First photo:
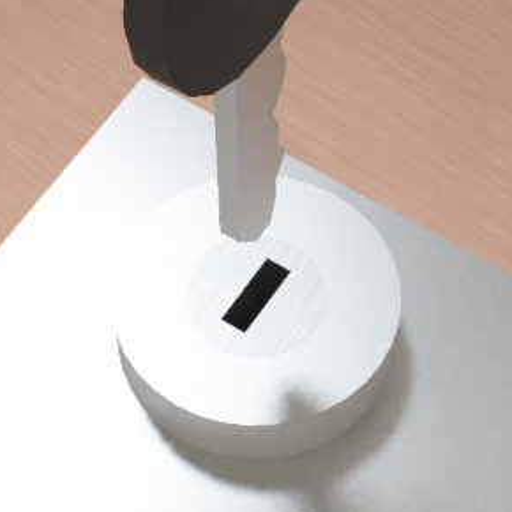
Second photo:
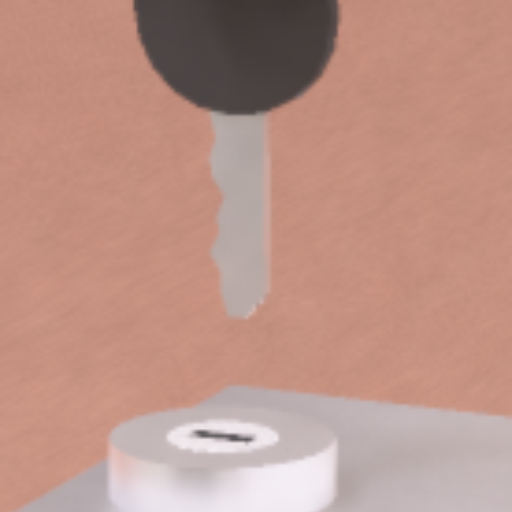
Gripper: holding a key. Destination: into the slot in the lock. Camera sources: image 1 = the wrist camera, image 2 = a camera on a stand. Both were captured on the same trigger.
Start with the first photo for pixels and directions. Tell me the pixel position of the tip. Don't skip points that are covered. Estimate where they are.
[253, 226]

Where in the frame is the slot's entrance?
[256, 295]

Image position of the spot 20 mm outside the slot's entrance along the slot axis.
[256, 169]

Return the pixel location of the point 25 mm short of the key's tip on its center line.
[251, 26]

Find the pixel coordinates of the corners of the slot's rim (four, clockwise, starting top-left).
[267, 257], [291, 271], [245, 333], [220, 319]

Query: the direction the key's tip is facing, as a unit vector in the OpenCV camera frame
[0.02, 0.43, 0.90]

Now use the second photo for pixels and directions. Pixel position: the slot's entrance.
[222, 436]

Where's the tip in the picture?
[239, 315]

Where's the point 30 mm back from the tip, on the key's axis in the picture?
[236, 62]

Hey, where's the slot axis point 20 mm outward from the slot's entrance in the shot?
[221, 272]

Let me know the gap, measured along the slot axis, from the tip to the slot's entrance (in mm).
14.8 mm

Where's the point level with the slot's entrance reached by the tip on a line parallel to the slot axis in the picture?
[240, 436]

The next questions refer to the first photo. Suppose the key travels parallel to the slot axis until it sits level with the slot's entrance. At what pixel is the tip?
[253, 315]

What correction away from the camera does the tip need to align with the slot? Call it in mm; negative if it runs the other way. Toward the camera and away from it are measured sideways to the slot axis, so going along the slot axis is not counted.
2.1

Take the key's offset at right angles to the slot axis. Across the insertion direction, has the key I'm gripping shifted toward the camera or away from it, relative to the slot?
It has shifted toward the camera.

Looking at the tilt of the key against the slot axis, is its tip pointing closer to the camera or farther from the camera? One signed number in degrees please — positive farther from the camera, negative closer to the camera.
-1

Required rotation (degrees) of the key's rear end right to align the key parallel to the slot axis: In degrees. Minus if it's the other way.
0
